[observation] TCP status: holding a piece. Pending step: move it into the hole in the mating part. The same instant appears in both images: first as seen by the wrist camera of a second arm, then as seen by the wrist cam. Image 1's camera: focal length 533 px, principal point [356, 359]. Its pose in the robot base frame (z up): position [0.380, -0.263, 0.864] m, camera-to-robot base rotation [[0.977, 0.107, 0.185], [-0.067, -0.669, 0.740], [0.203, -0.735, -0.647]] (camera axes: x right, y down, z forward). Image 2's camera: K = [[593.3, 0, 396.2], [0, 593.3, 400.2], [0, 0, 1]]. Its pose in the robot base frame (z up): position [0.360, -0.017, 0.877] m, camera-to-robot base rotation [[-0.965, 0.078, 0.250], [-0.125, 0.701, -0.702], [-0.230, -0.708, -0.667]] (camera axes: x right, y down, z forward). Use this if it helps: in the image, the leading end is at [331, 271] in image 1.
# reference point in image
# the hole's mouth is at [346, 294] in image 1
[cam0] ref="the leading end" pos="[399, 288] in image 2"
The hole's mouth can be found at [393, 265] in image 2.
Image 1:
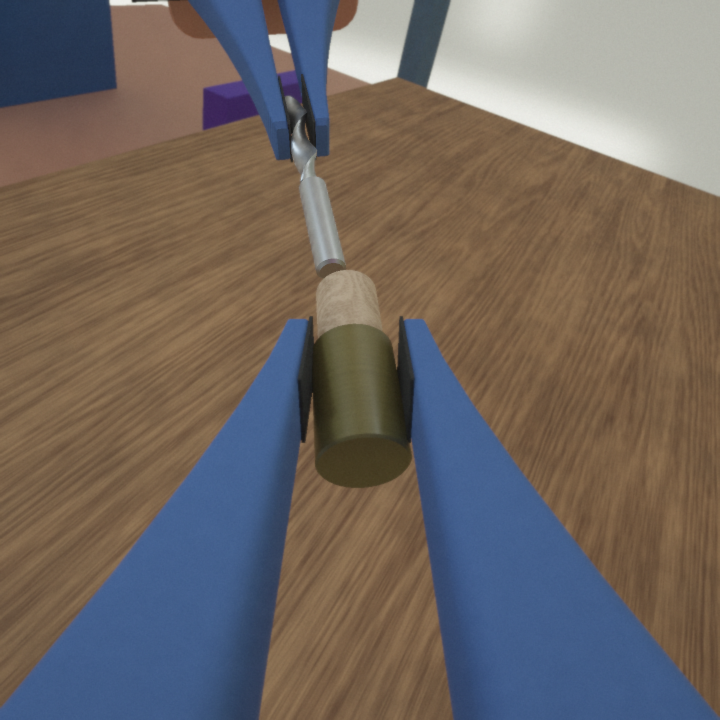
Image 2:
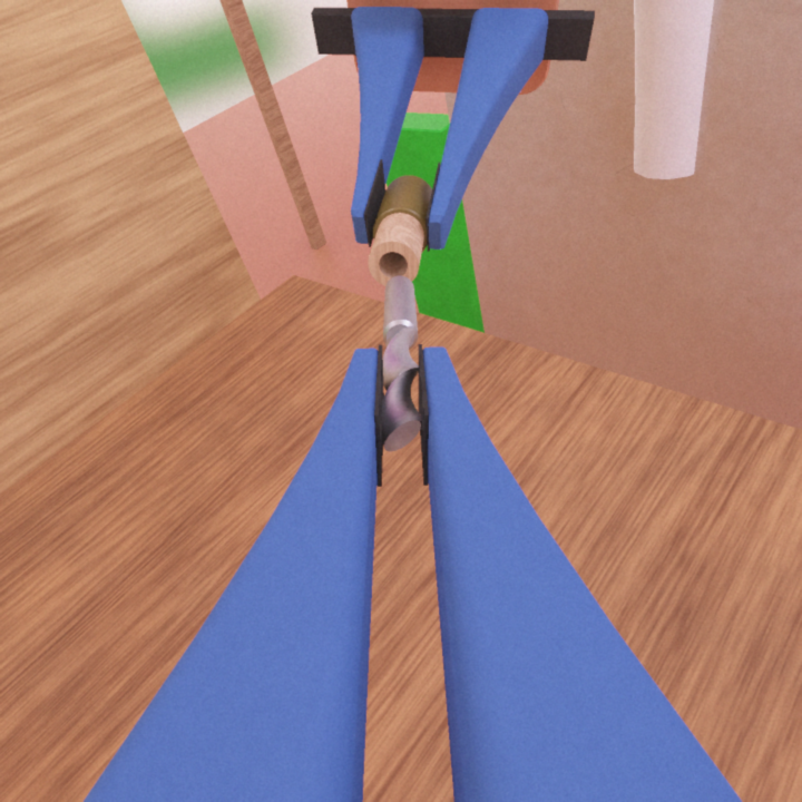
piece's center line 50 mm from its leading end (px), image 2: [401, 373]
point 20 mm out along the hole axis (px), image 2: [383, 302]
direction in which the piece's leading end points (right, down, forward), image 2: [0.00, -0.49, 0.87]
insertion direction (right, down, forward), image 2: [0.11, -0.64, 0.76]
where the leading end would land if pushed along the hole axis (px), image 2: [403, 269]
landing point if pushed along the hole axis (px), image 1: [333, 299]
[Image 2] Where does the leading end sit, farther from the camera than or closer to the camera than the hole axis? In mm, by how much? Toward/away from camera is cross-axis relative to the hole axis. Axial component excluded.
farther, 0.6 mm
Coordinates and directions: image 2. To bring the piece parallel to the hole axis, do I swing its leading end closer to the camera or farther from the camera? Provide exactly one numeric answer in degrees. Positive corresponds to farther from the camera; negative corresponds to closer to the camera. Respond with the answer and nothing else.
-12.2
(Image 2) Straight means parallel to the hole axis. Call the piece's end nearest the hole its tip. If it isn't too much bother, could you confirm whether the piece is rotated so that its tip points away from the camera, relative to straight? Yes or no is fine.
Yes
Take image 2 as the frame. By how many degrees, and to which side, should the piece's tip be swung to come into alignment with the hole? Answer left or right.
4.1 degrees, right
